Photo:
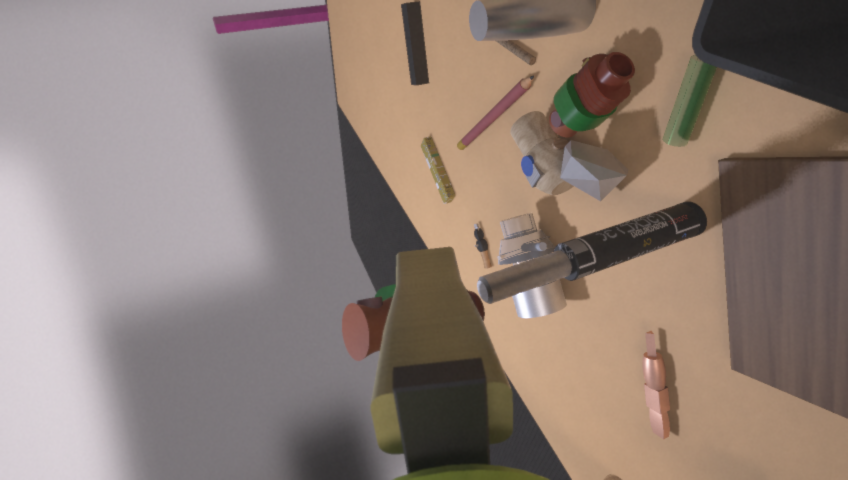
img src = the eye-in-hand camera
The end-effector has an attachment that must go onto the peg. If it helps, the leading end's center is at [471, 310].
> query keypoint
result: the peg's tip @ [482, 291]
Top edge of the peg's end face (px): [478, 280]
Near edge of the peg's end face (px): [486, 289]
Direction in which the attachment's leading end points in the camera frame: [0.80, -0.03, 0.60]
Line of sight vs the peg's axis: 67°
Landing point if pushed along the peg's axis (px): [484, 305]
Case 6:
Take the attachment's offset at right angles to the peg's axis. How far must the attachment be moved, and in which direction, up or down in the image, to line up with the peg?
6 mm up
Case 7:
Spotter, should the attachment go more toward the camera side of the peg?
Yes
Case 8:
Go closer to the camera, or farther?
Closer.
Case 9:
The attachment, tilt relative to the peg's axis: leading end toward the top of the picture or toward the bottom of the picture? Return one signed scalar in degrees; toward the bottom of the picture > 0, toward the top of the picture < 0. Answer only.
7
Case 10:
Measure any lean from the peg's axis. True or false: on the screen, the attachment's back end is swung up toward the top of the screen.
True
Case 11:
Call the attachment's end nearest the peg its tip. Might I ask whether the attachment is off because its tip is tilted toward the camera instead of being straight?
No
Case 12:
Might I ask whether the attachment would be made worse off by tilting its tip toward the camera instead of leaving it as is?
No
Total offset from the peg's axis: 7 mm
